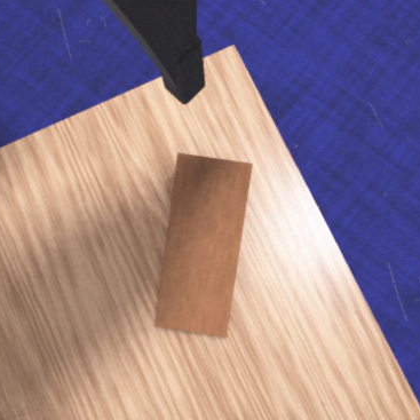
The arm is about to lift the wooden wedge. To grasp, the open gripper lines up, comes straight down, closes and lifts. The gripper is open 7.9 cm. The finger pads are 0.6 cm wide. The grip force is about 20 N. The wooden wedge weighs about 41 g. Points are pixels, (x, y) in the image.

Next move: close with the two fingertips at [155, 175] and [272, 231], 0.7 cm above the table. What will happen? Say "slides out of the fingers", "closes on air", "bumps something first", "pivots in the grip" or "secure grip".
secure grip
